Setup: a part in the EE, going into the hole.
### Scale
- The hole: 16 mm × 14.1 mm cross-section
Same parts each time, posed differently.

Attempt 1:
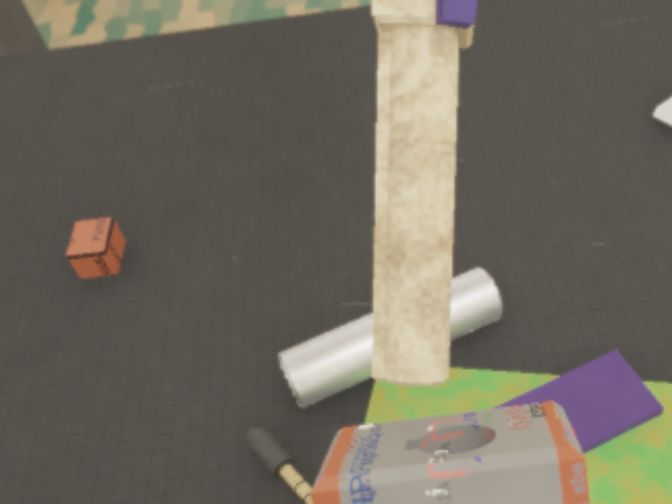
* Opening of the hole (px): (456, 438)

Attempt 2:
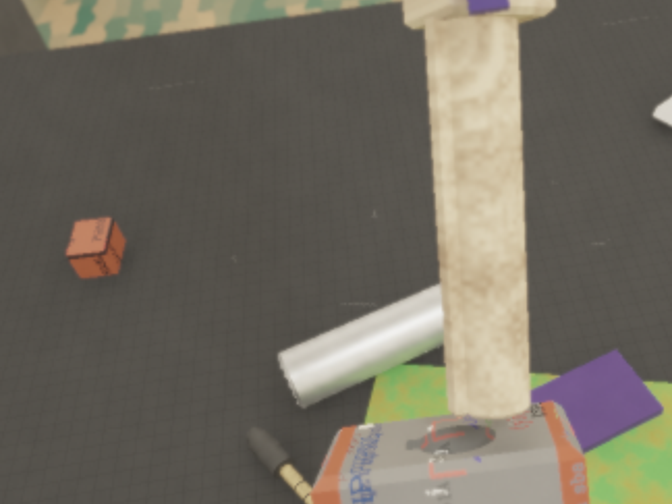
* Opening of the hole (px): (456, 438)

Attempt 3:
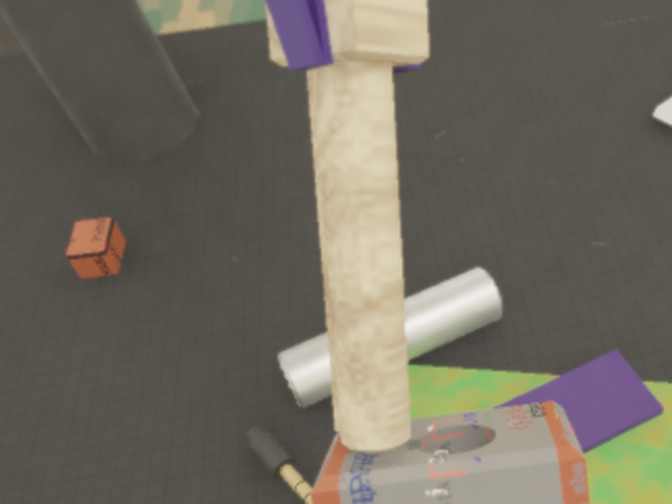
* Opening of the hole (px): (456, 438)

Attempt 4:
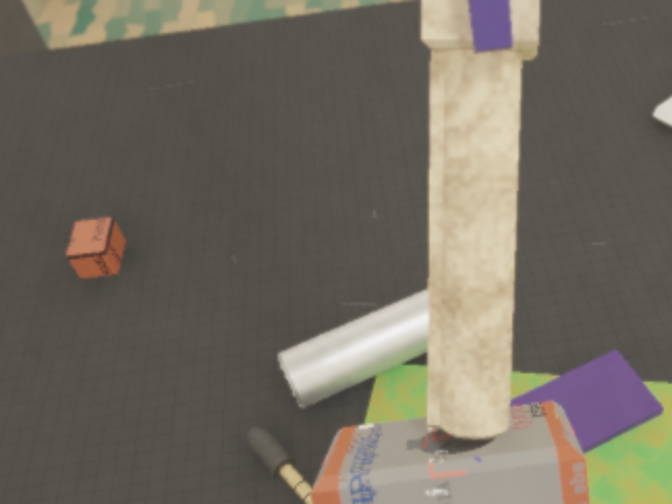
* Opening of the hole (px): (456, 438)

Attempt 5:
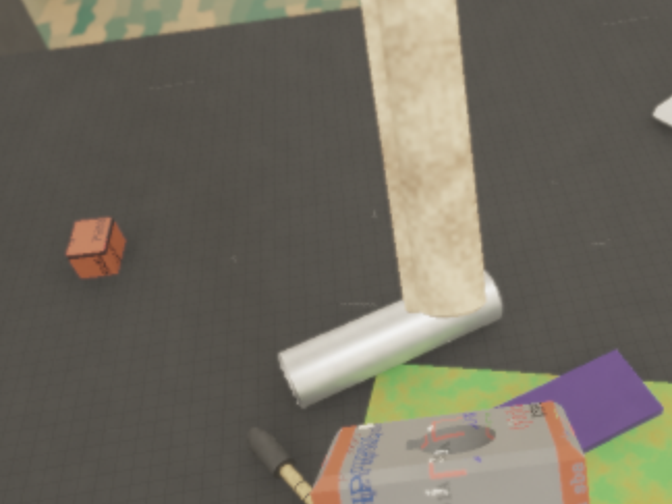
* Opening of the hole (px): (456, 438)

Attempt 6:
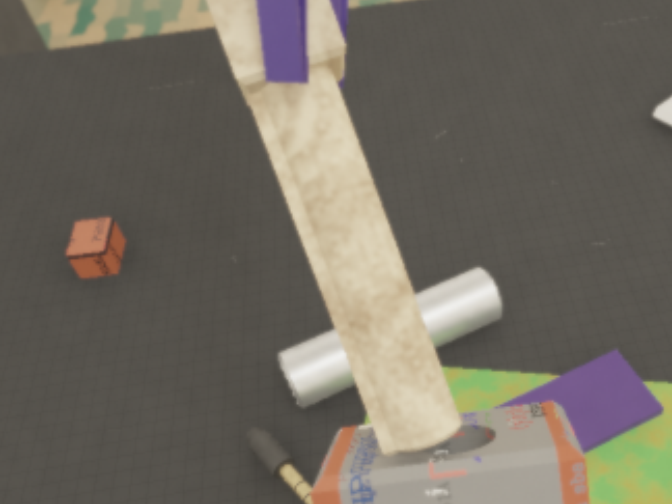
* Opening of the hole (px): (456, 438)
